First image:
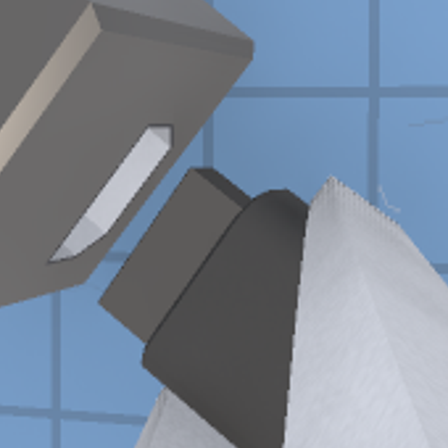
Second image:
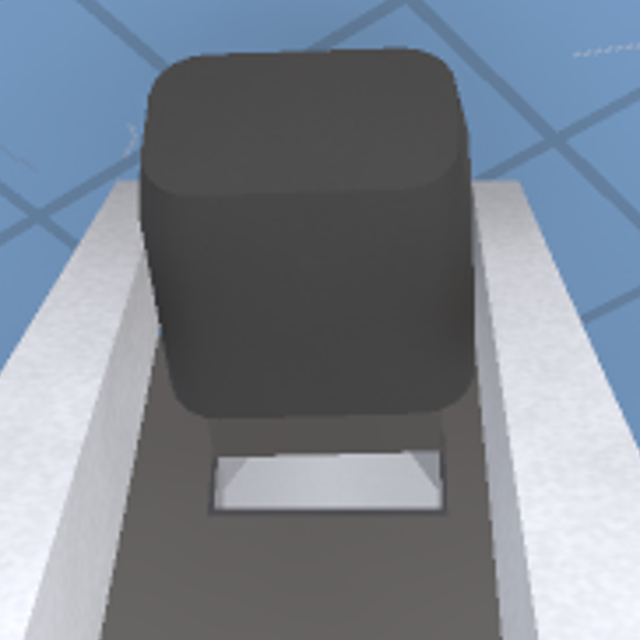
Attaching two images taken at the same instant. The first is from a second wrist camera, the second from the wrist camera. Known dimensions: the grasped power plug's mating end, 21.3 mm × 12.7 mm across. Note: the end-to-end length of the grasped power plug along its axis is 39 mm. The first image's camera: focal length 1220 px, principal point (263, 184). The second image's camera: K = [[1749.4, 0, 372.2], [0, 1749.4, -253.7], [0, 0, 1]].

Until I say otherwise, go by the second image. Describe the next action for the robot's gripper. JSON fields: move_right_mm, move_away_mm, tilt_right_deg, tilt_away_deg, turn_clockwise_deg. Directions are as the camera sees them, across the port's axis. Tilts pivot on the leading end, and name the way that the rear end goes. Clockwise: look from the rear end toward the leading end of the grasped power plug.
{"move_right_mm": -0.1, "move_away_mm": -0.1, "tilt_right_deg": 3, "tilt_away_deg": 3, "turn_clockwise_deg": 0}
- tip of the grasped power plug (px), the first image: (162, 232)
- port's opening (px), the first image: (118, 193)
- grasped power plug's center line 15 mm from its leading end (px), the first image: (250, 305)
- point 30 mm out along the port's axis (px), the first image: (291, 344)
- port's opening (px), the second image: (329, 448)
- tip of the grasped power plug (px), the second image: (329, 395)
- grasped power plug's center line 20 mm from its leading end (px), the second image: (315, 263)
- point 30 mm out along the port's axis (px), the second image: (324, 239)
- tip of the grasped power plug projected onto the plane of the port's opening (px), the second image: (330, 447)
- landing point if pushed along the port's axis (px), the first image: (118, 193)
